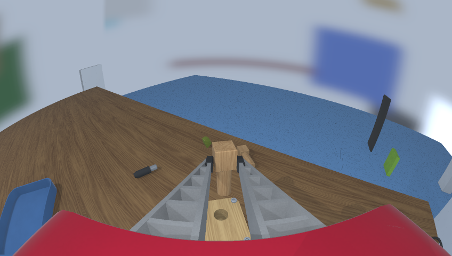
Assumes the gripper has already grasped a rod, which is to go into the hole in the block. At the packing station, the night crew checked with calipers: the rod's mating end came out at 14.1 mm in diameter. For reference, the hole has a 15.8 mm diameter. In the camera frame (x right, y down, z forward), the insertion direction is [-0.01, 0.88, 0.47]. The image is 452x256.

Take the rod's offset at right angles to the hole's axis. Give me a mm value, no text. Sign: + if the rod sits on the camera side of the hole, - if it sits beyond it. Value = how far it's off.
-10.1

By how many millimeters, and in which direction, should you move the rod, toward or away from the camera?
10.1 mm toward the camera

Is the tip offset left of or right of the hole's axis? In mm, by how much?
right, 3.1 mm
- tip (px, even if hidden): (224, 192)
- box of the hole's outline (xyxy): [213, 208, 228, 220]
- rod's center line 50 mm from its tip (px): (224, 150)
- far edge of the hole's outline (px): (221, 208)
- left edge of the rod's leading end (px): (218, 192)
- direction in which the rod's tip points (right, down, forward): [-0.01, 0.92, 0.39]
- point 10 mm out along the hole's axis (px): (220, 209)
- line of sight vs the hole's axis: 32°
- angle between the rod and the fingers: 79°
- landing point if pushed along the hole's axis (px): (223, 207)
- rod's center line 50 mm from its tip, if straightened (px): (224, 153)
